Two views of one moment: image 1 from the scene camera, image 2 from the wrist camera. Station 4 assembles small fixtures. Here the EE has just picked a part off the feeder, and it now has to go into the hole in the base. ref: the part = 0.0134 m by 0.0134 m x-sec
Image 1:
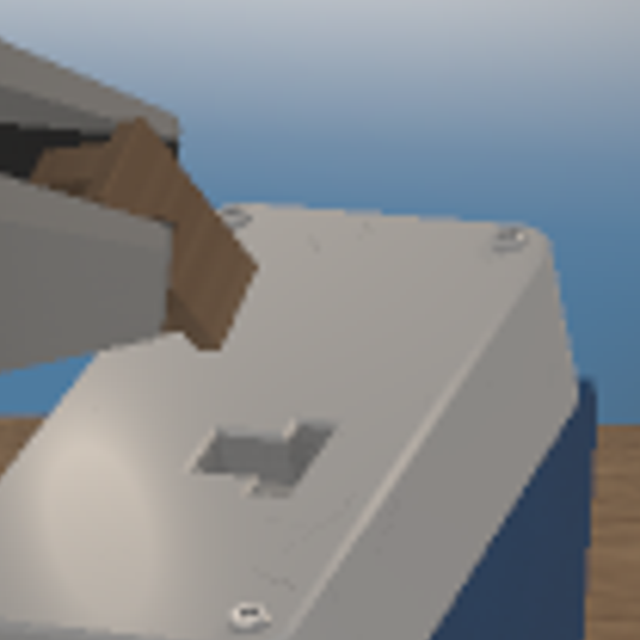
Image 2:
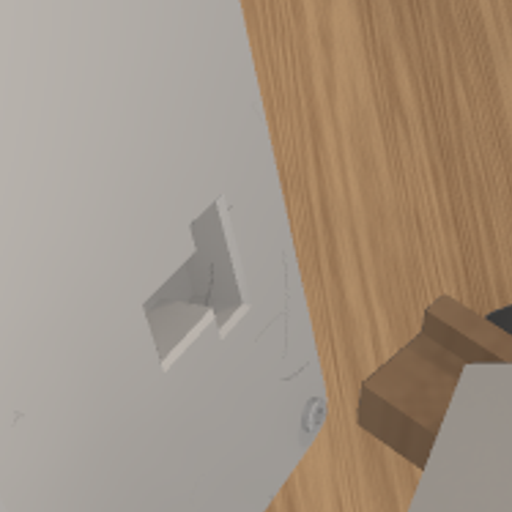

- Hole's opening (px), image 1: [255, 453]
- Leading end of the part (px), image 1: [197, 314]
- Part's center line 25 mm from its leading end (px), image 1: [89, 178]
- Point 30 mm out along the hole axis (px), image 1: [207, 255]
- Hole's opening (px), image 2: [198, 293]
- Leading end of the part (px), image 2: [397, 366]
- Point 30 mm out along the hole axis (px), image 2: [438, 339]
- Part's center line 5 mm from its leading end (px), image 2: [433, 391]
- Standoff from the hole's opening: 24.6 mm
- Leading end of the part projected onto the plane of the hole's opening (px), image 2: [206, 327]
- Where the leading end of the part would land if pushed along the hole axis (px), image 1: [237, 476]
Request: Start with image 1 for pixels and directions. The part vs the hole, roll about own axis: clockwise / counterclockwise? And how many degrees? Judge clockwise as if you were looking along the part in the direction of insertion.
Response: Clockwise, 1°
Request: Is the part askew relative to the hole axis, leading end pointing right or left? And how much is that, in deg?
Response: Right, 20°
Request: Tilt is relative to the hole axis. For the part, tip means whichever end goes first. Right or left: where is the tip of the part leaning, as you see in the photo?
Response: right
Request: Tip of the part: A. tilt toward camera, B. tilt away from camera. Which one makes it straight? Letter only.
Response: A
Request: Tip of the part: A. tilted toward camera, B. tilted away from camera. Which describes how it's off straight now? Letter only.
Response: B
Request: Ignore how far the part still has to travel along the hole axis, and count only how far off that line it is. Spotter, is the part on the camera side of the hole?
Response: Yes
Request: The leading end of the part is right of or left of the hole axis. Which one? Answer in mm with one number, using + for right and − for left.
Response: -2.9
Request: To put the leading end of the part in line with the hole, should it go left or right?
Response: Right
